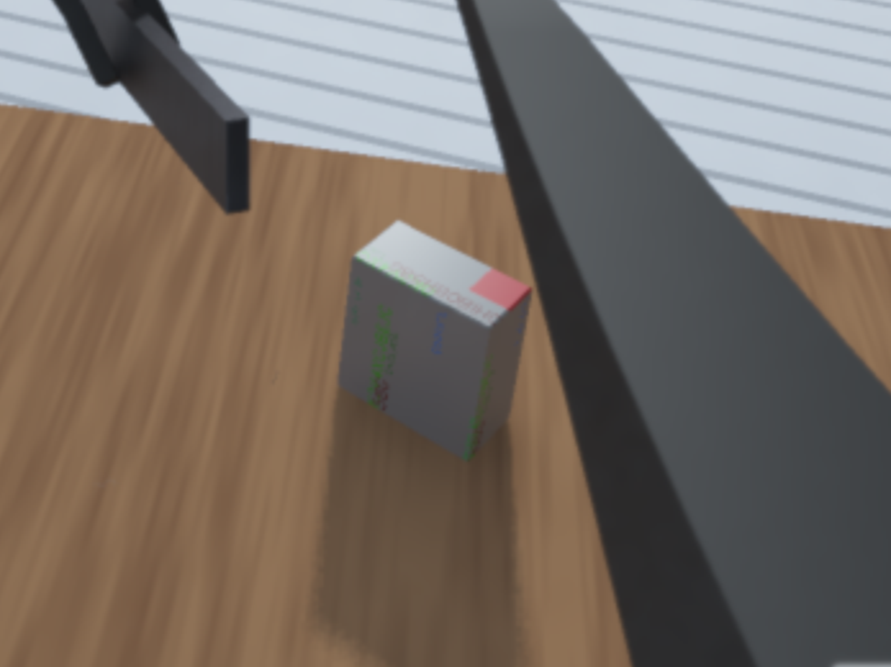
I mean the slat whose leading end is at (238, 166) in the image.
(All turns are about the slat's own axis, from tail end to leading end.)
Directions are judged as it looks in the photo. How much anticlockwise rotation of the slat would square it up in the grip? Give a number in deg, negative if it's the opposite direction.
23

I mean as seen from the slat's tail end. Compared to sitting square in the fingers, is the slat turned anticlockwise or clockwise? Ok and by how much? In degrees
Anticlockwise, 23°

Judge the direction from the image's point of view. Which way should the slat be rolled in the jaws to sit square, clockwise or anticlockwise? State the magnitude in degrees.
Anticlockwise, 23°

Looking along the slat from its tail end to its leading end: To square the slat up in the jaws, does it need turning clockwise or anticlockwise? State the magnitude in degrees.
Clockwise, 23°
